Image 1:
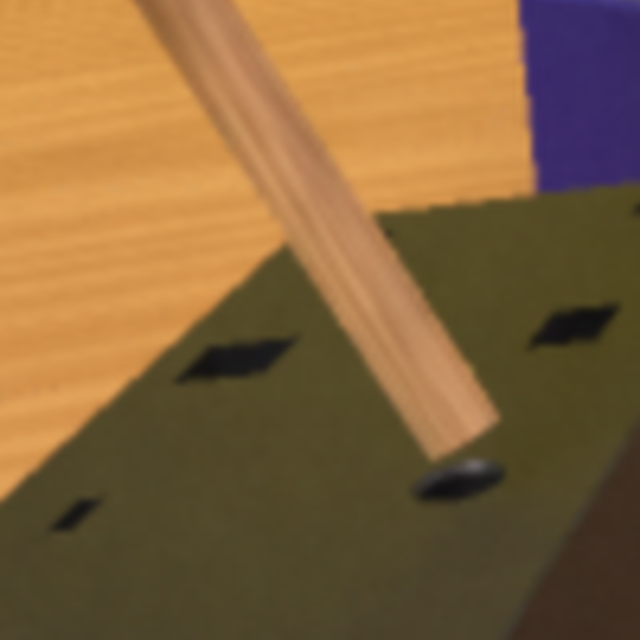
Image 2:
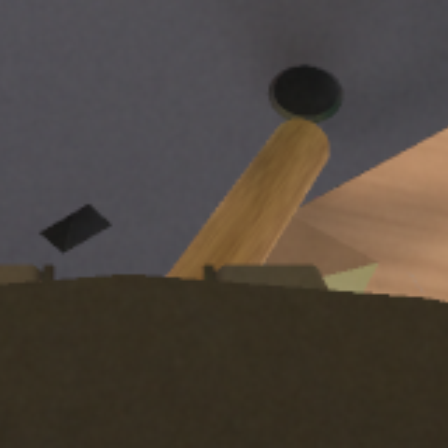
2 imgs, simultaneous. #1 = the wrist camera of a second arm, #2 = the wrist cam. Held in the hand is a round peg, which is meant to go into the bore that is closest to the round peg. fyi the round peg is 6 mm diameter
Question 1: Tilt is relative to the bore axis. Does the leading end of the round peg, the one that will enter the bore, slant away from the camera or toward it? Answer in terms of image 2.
away
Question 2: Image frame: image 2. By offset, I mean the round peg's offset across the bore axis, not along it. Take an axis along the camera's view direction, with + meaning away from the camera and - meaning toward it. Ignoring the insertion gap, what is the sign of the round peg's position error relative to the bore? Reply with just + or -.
+
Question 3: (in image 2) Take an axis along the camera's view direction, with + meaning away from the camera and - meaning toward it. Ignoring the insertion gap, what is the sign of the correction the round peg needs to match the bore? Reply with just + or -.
-
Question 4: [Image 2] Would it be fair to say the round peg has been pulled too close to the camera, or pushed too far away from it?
pushed
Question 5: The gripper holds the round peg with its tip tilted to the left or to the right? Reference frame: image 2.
The tip is tilted to the right.
